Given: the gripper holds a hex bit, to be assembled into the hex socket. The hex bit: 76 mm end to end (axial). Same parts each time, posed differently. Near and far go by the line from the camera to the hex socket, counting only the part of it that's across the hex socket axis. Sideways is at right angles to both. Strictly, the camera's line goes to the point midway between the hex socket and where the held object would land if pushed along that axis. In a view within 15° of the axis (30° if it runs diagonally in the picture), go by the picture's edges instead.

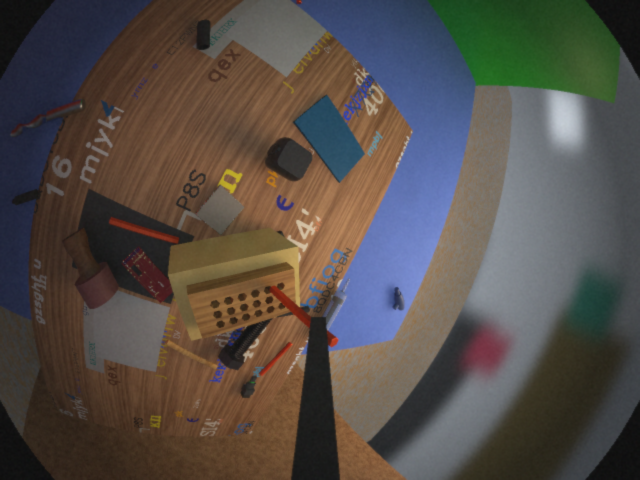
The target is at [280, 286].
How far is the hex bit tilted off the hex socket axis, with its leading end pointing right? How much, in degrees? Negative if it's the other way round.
-4
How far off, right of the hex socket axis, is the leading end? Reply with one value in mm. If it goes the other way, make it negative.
-6.1
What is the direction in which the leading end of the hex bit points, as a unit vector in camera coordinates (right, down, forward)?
[-0.61, -0.24, 0.76]
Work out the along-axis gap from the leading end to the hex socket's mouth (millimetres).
1.2

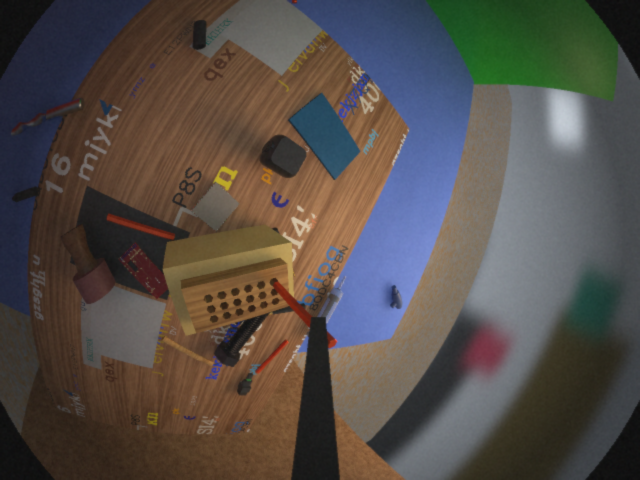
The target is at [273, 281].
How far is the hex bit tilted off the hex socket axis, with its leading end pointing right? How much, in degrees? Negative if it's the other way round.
0
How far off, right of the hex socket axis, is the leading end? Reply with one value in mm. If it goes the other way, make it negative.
0.0
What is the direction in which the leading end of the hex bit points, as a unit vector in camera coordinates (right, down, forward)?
[-0.56, -0.29, 0.78]
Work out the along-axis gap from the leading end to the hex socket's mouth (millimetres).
5.8

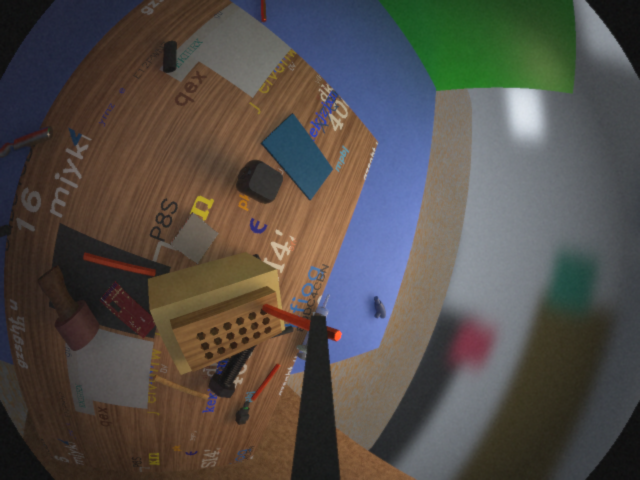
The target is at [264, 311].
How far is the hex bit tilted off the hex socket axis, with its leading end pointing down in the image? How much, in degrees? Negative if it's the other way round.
+9
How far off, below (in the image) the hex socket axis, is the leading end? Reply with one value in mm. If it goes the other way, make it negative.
-2.9
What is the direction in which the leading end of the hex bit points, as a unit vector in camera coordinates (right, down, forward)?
[-0.72, 0.01, 0.70]
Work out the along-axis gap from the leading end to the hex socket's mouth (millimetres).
0.7

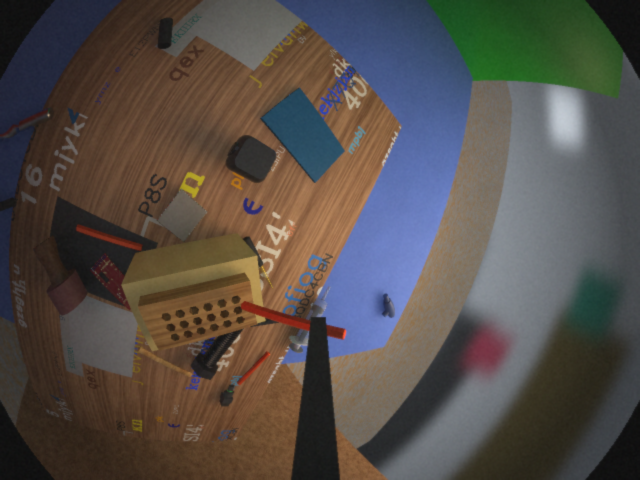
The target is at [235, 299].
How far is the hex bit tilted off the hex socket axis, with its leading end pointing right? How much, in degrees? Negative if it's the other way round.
-33
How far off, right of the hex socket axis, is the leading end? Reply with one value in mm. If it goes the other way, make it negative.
+3.3
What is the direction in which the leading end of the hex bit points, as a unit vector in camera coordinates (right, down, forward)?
[-0.92, -0.11, 0.37]
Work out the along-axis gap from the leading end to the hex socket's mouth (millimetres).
8.7
